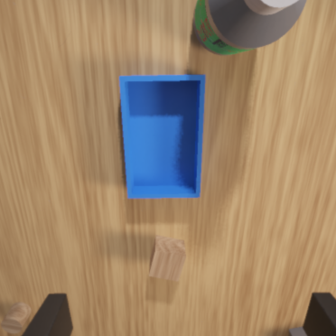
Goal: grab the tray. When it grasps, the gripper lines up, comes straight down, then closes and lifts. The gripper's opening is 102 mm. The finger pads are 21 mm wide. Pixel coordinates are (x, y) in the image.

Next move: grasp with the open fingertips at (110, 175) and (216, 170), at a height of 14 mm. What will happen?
It's held firmly, and lifts cleanly.
